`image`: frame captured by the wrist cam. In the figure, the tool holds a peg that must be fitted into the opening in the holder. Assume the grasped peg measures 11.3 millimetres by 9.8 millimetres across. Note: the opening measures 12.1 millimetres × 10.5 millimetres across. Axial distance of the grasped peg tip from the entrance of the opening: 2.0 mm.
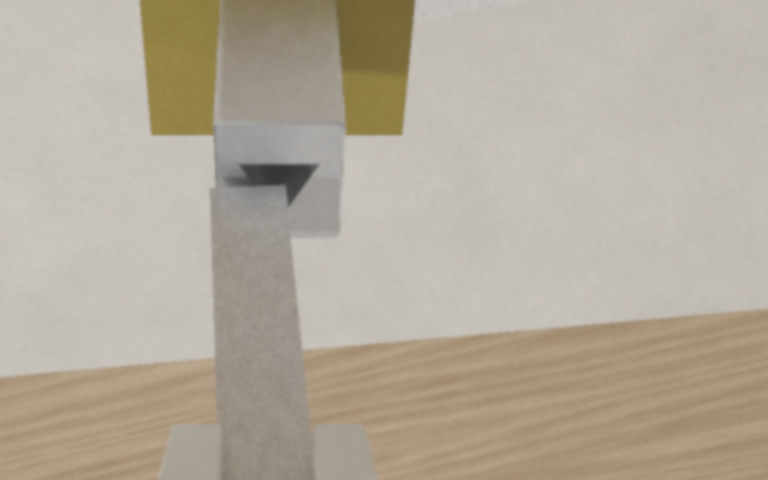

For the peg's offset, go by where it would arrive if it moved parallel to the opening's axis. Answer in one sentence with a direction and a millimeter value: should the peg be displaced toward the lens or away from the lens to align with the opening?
It should be displaced 2 mm toward the lens.

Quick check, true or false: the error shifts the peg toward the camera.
False

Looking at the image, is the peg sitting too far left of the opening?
Yes

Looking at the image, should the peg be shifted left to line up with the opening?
No

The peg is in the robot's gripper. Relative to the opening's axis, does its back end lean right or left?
Right

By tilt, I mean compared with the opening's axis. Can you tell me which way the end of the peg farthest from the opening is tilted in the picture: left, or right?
Right

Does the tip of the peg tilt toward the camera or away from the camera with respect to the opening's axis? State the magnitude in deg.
0°
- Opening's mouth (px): (279, 183)
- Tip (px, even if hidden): (247, 202)
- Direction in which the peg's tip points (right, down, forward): [-0.05, -0.74, 0.67]
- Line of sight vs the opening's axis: 35°
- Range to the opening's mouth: 18.2 cm
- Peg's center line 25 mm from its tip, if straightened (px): (245, 312)
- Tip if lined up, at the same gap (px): (279, 191)
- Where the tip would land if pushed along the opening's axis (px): (247, 194)
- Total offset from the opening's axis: 5 mm
